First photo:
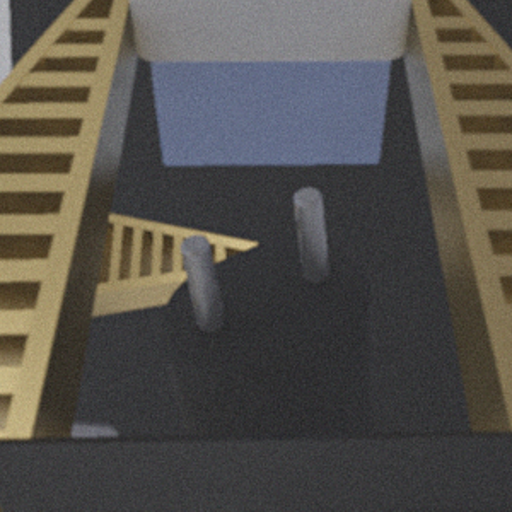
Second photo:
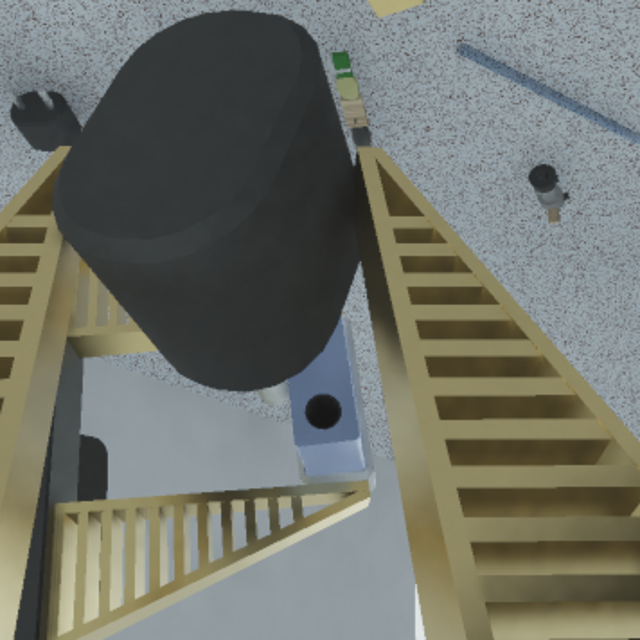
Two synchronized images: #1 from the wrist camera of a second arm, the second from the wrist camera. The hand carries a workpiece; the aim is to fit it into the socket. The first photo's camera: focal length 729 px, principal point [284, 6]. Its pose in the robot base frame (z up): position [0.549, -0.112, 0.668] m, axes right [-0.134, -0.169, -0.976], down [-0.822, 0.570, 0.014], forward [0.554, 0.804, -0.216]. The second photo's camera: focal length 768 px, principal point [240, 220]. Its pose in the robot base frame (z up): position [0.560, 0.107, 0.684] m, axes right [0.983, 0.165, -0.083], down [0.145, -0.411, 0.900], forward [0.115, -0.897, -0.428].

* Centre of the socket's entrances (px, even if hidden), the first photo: [271, 136]
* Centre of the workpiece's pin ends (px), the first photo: [252, 218]
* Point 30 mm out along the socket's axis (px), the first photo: [271, 265]
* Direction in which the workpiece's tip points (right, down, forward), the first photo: [-0.10, -0.88, -0.47]
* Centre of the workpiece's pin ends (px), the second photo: [297, 336]
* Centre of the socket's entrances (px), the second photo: [316, 357]
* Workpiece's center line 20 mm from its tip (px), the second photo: [260, 265]
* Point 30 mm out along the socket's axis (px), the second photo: [294, 274]
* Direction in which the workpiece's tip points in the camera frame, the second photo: [0.31, 0.59, 0.75]
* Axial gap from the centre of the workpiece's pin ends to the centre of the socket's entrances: 15.9 mm
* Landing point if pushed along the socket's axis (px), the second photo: [308, 374]
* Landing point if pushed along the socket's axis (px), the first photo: [250, 145]
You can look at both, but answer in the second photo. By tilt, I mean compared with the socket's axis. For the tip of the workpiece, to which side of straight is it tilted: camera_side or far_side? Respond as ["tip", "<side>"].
["tip", "camera_side"]
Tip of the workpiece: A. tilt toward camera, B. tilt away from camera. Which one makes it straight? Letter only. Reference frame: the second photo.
B
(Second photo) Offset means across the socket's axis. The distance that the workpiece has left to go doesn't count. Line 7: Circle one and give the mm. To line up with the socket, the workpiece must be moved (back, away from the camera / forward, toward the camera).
Back, away from the camera, 2.7 mm
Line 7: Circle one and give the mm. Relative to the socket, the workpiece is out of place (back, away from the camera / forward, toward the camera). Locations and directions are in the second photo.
Forward, toward the camera, 2.7 mm
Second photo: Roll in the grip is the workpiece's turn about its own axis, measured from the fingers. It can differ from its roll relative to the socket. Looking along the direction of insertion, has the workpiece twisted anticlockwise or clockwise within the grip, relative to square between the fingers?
clockwise
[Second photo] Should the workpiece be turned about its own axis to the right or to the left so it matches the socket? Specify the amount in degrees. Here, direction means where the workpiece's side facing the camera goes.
25° right
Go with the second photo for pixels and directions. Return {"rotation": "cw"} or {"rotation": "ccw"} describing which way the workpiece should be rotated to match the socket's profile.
{"rotation": "ccw"}
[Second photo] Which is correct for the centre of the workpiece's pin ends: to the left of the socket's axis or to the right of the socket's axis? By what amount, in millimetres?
2.0 mm left
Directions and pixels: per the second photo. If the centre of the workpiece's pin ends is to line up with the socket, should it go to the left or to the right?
Right
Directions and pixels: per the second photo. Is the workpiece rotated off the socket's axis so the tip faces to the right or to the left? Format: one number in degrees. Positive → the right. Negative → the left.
6
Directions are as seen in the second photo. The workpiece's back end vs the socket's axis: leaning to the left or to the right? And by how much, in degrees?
6° left
